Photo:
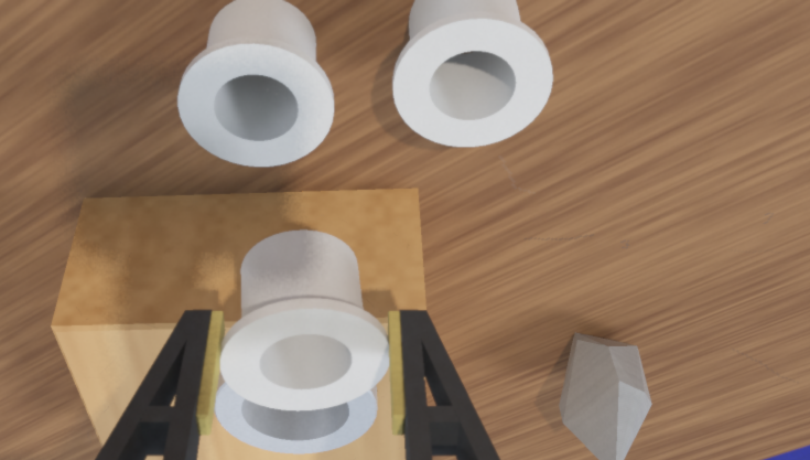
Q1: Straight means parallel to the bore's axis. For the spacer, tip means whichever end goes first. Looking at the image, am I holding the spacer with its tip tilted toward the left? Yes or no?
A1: Yes
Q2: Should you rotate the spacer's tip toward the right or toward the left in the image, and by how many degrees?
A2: Toward the right, 5°
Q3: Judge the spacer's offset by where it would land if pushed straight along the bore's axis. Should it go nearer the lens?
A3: No
